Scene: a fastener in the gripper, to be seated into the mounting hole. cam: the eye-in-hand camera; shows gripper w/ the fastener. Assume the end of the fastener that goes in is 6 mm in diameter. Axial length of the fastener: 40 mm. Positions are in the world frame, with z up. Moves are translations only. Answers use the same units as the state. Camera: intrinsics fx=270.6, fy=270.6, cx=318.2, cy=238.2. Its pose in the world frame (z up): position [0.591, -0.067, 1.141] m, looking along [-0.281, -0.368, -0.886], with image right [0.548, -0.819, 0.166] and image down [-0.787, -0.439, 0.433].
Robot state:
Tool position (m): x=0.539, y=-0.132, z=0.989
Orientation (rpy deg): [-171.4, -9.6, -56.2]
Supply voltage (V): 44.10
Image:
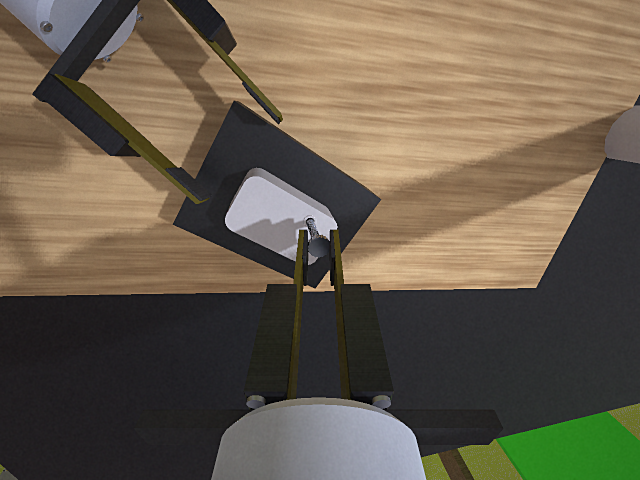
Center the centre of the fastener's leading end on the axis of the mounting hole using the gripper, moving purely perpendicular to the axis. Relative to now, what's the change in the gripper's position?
x=0.000, y=0.000, z=0.000
